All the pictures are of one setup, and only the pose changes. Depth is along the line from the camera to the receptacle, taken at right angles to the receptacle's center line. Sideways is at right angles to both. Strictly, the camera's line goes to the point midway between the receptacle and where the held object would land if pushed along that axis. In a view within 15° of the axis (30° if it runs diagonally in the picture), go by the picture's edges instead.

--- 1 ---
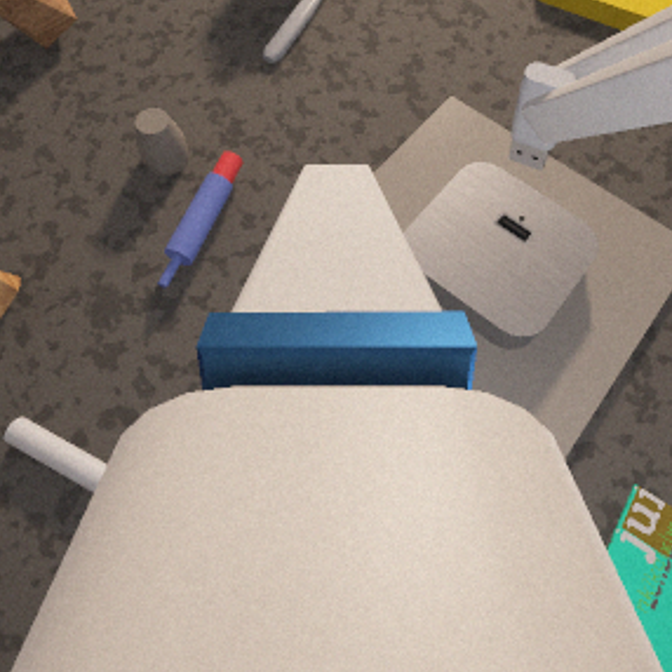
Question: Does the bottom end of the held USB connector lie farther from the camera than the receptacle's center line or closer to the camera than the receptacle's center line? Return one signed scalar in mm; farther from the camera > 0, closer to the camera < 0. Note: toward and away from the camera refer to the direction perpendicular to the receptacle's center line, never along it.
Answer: 6.5

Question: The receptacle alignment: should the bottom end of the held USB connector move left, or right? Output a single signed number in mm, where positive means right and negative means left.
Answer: 7.2
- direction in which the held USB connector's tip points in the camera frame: [0.13, 0.44, 0.89]
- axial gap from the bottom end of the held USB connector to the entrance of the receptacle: 29.2 mm

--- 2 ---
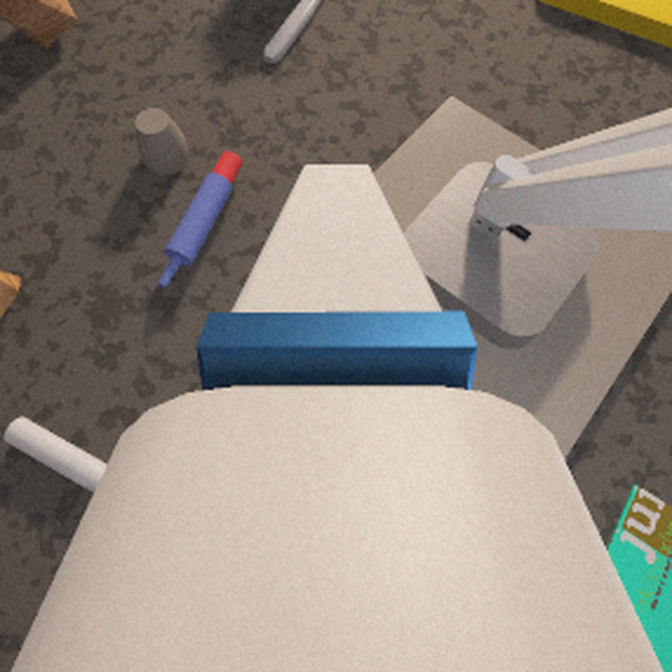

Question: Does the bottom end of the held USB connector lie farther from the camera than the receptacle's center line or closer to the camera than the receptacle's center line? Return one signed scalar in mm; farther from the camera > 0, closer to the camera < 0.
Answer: -6.4

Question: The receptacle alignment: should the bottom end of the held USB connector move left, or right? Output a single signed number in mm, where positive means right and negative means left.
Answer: 9.6
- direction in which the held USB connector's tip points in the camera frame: [-0.03, 0.40, 0.91]
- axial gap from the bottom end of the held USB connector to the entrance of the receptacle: 0.4 mm

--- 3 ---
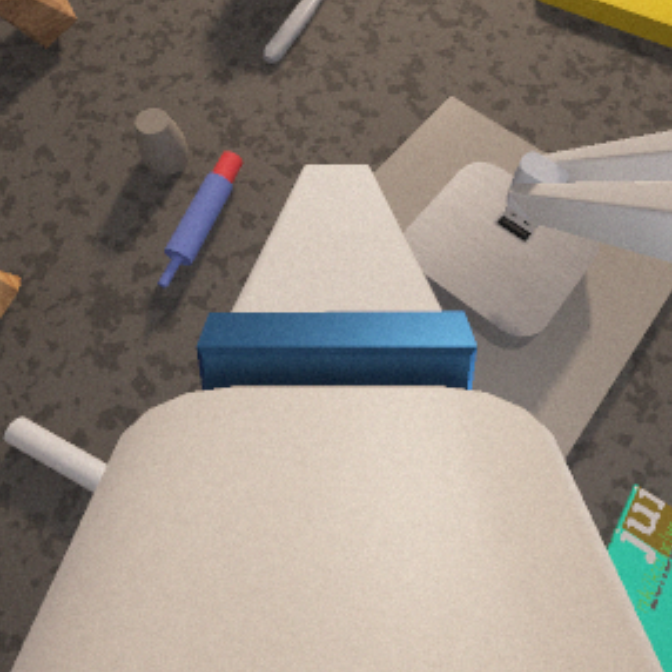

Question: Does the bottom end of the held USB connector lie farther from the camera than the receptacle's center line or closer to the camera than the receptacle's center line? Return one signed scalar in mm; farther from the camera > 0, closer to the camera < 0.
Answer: -7.5
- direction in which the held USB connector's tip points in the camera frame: [0.14, 0.27, 0.95]
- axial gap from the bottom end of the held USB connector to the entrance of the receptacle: 17.1 mm

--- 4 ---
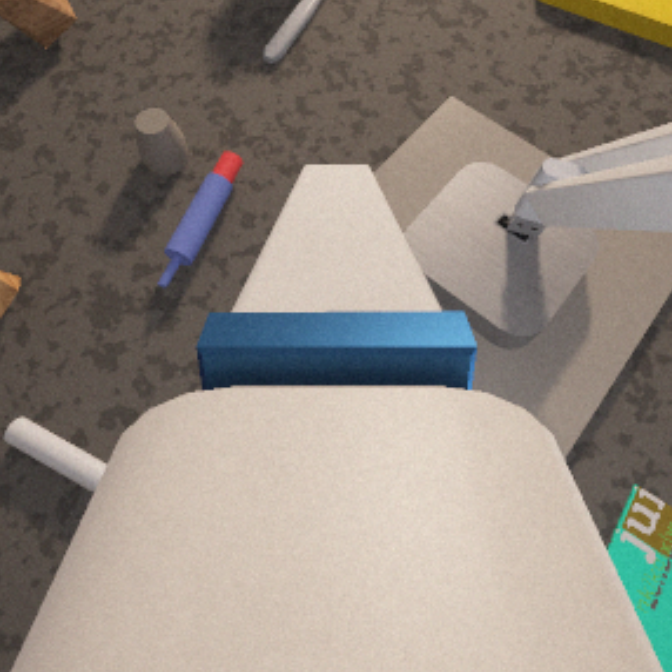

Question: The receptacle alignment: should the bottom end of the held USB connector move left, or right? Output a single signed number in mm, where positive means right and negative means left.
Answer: -2.9
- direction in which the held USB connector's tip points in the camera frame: [-0.05, 0.40, 0.91]
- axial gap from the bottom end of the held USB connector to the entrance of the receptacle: 1.0 mm

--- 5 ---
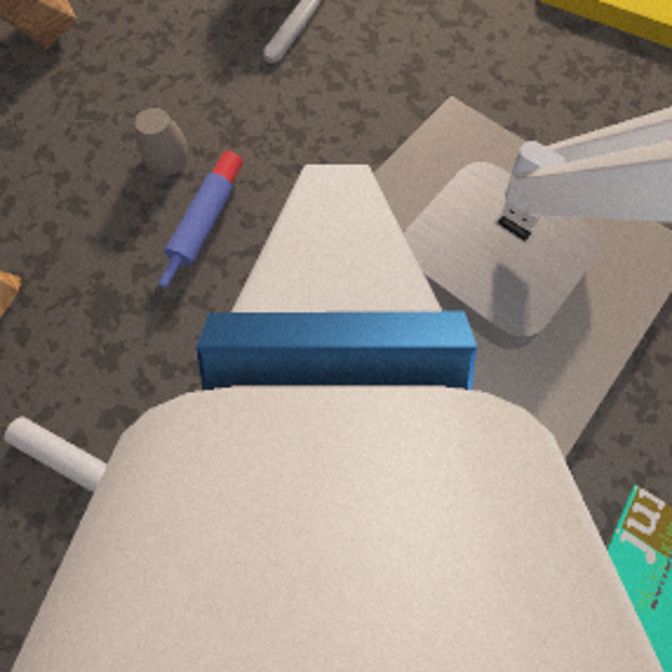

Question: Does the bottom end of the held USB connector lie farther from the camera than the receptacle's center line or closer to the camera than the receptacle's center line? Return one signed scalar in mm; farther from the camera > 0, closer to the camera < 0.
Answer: -2.3

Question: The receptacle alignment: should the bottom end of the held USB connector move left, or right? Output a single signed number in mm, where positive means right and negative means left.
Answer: 0.1
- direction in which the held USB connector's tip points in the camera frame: [0.10, 0.40, 0.91]
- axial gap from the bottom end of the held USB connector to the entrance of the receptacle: 9.6 mm

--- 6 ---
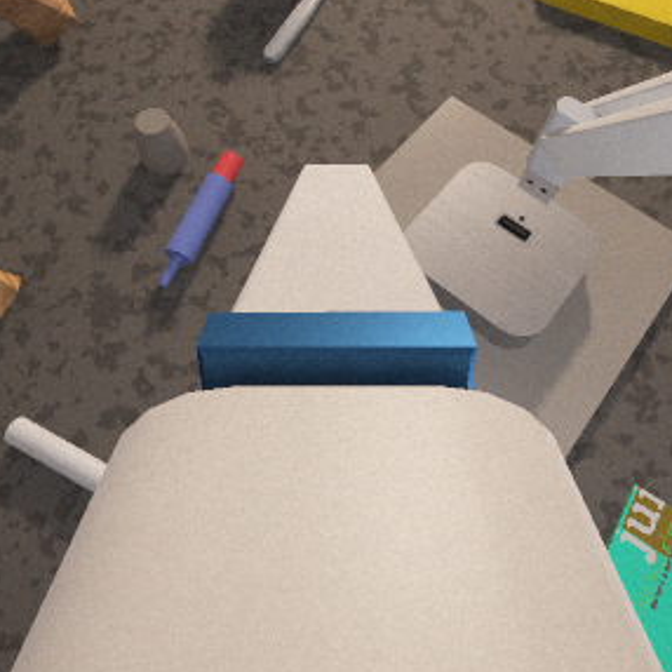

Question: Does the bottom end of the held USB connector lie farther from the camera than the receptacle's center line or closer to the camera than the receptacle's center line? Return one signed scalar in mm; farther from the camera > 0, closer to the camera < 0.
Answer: 0.0

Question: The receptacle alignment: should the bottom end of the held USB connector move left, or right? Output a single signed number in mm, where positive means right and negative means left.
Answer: 0.0
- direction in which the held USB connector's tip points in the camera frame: [-0.02, 0.44, 0.90]
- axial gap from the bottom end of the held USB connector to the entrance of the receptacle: 24.2 mm

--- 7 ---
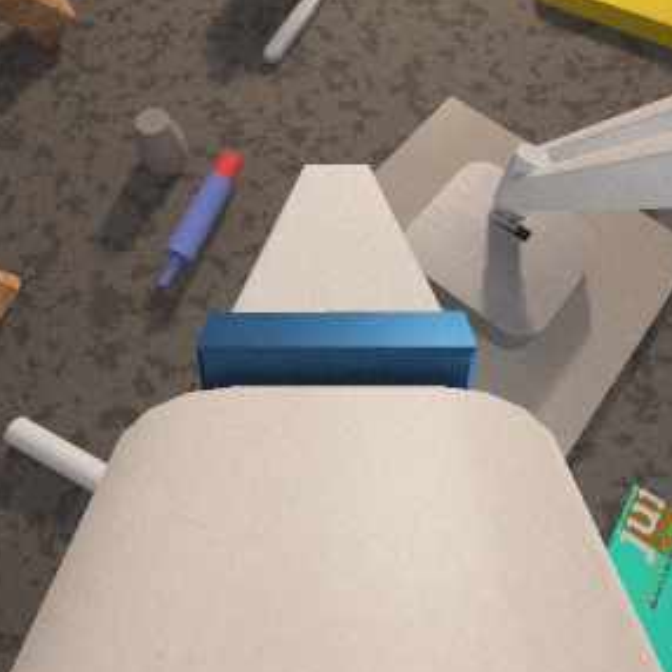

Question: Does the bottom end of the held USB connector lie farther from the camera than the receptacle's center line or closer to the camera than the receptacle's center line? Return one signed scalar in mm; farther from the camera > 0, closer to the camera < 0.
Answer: 0.8

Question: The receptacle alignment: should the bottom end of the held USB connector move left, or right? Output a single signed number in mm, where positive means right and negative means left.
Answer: 4.6
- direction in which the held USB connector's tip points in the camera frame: [-0.02, 0.44, 0.90]
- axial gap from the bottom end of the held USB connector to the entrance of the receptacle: 0.2 mm

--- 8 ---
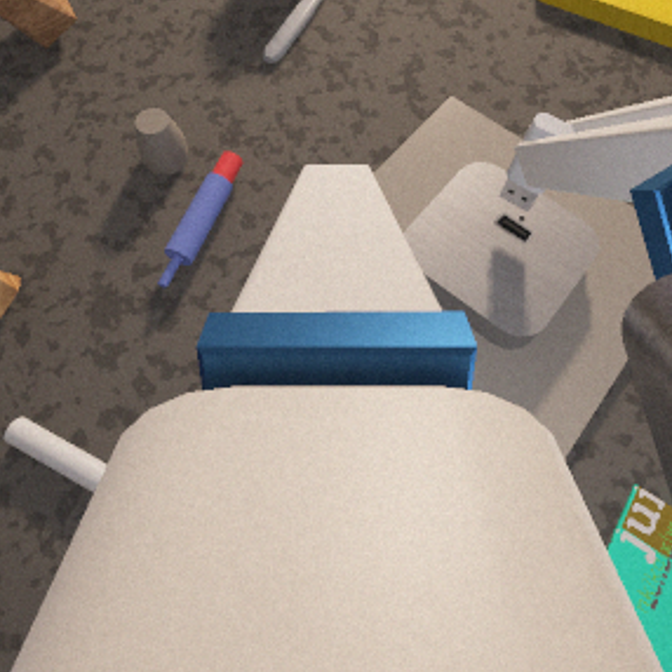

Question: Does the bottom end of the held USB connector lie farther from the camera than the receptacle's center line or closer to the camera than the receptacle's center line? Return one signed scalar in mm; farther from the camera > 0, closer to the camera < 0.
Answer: 3.9

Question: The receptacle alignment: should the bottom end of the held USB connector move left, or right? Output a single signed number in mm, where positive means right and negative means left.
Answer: 4.4
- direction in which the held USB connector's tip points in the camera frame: [-0.05, 0.47, 0.88]
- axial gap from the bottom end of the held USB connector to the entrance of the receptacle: 10.2 mm
